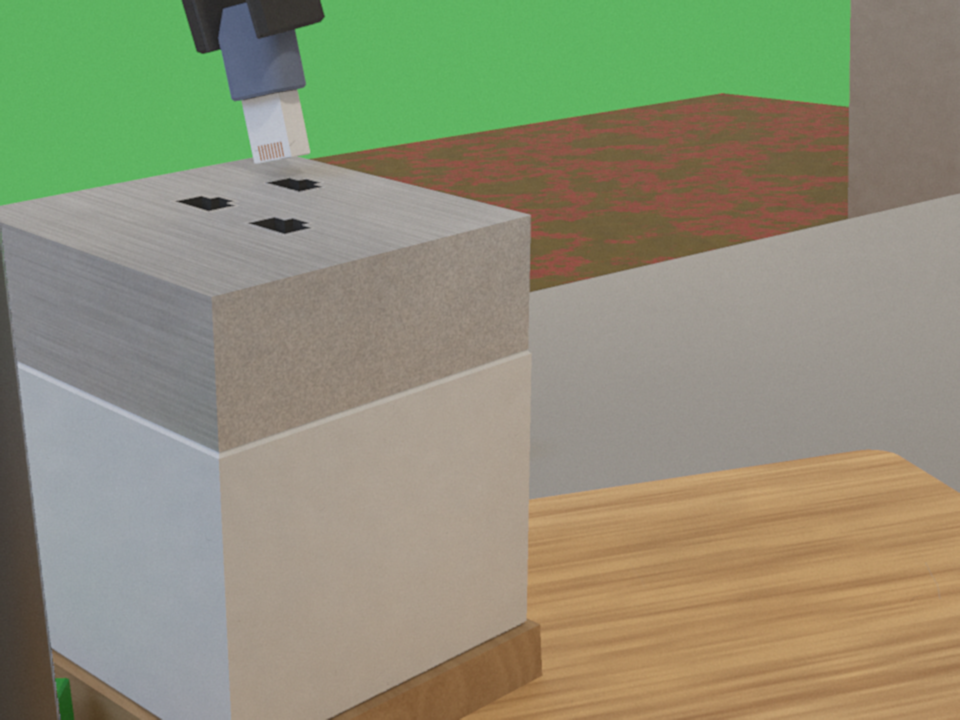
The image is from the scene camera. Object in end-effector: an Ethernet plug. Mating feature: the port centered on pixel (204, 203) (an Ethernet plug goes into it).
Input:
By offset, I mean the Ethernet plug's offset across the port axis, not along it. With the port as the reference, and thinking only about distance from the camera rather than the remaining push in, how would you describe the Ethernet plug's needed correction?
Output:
Closer to the camera
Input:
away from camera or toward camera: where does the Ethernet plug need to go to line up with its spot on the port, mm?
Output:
toward camera, 25 mm
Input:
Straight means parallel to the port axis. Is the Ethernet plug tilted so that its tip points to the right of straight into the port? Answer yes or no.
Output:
yes
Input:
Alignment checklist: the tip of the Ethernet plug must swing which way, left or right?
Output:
left
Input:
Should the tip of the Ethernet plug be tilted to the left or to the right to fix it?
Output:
The tip should be tilted to the left.
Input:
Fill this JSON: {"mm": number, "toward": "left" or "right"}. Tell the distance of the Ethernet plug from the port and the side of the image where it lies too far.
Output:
{"mm": 18, "toward": "right"}
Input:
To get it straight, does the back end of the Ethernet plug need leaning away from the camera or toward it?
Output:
Toward the camera
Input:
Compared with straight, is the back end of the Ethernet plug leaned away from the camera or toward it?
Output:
Away from the camera
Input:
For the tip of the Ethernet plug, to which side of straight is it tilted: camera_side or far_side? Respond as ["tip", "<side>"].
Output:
["tip", "camera_side"]
